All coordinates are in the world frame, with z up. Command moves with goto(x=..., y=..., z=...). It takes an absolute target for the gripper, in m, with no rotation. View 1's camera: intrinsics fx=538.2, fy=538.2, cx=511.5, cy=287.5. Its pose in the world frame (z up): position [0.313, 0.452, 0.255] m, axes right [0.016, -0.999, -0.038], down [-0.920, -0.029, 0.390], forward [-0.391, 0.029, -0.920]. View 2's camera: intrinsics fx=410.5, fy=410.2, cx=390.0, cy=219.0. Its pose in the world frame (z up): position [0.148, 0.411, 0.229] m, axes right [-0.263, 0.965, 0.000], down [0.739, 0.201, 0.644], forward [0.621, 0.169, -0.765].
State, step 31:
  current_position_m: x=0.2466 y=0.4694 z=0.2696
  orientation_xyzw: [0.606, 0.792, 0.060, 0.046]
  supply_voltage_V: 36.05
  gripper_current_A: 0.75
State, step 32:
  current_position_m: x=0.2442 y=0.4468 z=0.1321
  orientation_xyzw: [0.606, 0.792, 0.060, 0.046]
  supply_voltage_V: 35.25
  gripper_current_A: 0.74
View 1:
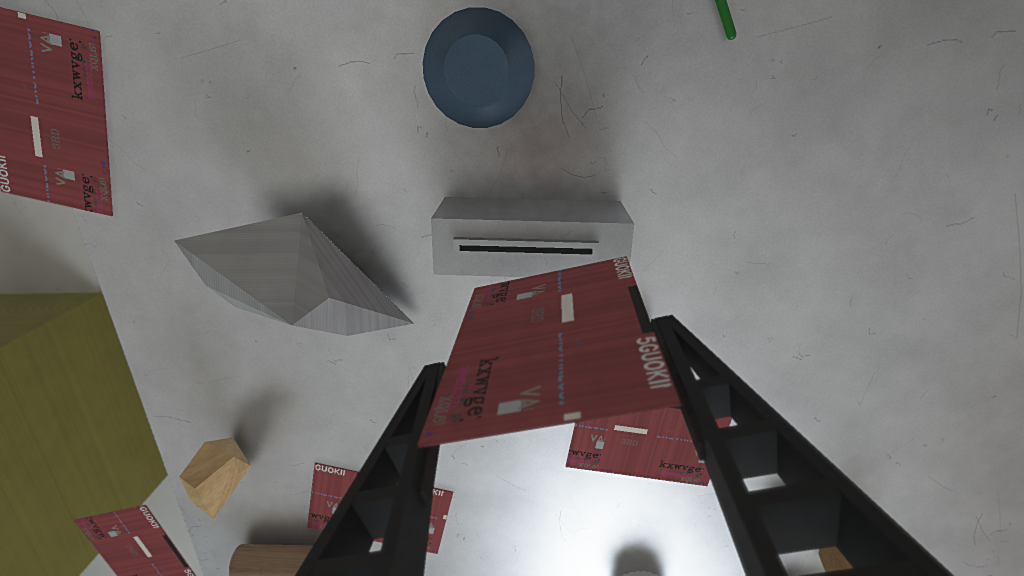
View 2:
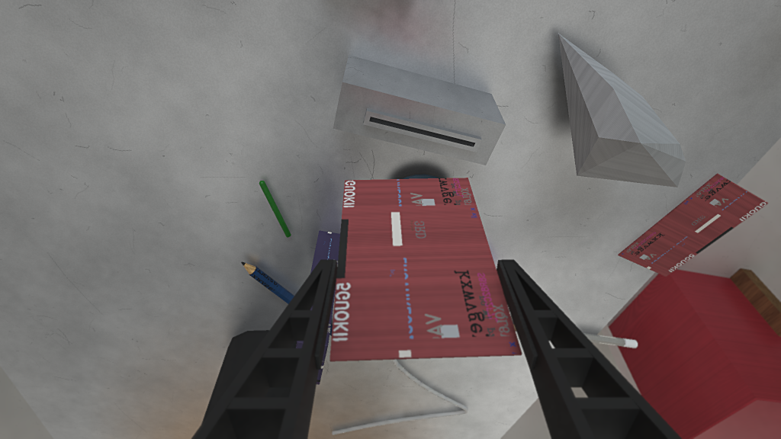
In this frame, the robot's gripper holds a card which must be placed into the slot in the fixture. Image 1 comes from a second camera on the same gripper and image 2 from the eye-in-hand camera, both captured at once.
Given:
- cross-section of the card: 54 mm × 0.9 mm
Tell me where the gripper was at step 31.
x=0.2466 y=0.4694 z=0.2696
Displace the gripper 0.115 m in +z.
goto(x=0.2442, y=0.4468, z=0.2471)
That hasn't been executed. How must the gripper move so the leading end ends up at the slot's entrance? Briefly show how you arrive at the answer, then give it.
Now at x=0.2442 y=0.4468 z=0.1321
Move by x=-0.0049 y=0.0086 z=-0.0385
x: 0.2442 - 0.0049 = 0.2393
y: 0.4468 + 0.0086 = 0.4554
z: 0.1321 - 0.0385 = 0.0936
So: goto(x=0.2393, y=0.4554, z=0.0936)
